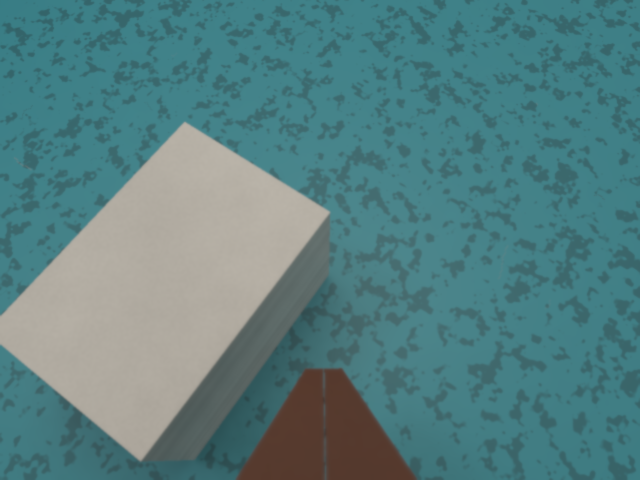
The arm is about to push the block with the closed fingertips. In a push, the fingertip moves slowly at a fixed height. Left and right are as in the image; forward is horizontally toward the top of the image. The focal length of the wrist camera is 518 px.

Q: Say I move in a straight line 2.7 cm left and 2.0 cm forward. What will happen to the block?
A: It slides along with almost no turn.
